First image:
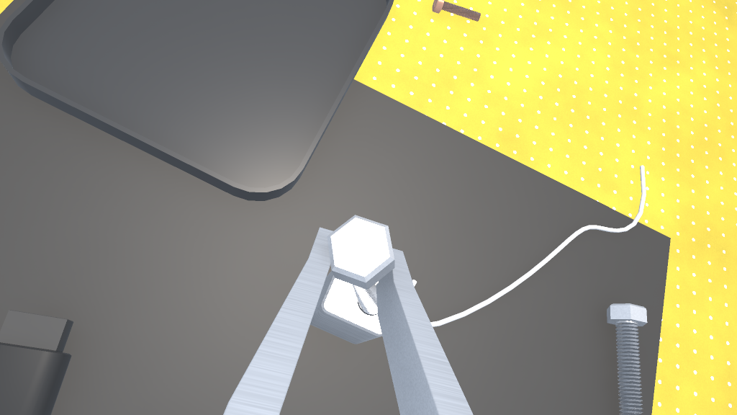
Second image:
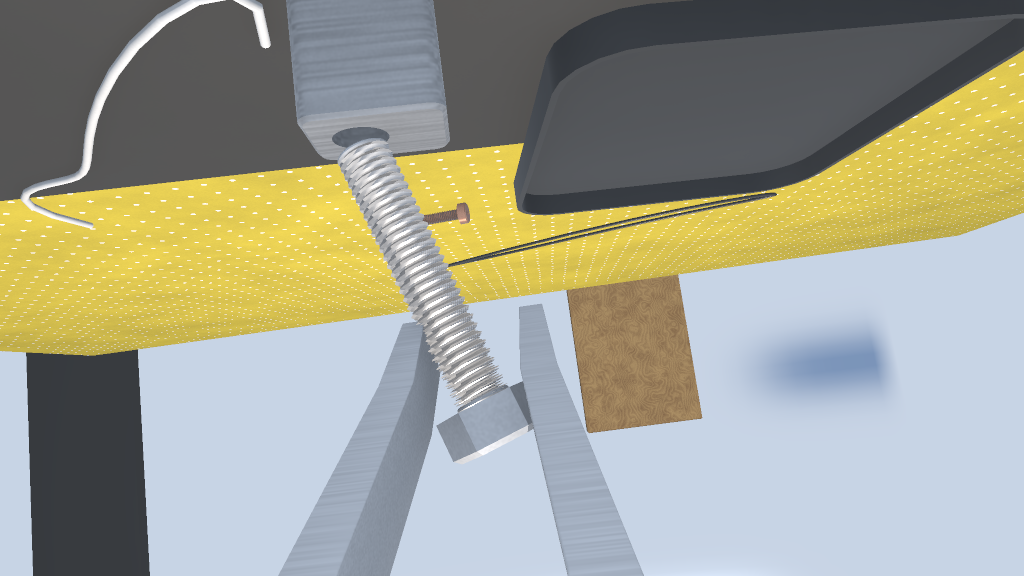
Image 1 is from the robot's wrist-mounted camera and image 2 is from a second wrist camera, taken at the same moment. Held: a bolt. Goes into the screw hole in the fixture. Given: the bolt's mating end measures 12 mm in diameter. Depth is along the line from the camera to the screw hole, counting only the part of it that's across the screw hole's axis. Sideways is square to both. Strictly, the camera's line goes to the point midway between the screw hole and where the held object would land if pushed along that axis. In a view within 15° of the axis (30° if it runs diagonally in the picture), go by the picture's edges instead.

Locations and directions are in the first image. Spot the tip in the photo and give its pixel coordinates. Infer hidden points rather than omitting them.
(372, 301)

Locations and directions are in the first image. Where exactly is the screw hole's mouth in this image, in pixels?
(371, 300)

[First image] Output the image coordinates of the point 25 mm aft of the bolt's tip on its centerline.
(369, 285)

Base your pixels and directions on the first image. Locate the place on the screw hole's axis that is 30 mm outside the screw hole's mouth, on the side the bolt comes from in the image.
(392, 288)

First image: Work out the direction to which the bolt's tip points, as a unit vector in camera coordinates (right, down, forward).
[0.06, 0.41, 0.91]

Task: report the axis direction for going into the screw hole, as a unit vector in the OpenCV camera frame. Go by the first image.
[-0.26, 0.33, 0.91]

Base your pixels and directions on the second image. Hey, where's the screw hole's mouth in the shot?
(361, 138)

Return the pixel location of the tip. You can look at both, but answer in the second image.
(361, 151)

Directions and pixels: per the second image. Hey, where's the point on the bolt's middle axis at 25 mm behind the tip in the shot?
(410, 251)

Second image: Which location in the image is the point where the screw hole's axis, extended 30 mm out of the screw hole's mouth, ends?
(375, 272)

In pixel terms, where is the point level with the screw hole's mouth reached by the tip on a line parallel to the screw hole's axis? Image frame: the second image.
(360, 136)

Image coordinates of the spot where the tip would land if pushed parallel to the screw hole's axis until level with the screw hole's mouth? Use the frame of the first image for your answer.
(370, 302)

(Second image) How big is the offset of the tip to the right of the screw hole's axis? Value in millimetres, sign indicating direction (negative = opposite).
0

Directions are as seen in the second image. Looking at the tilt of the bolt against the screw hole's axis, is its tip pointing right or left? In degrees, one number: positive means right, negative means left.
-19

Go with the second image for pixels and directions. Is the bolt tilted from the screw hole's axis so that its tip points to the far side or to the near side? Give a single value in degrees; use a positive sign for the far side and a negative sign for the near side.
6

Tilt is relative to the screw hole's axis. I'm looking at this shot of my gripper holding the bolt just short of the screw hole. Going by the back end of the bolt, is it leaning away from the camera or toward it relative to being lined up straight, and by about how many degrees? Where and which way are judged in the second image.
Toward the camera, 6°

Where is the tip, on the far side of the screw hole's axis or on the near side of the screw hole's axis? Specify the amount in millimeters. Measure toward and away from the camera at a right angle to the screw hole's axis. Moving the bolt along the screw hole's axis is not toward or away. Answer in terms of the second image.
near side, 1 mm

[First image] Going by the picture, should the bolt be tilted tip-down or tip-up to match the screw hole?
tip-up

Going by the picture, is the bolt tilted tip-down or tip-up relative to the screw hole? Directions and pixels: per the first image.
tip-down
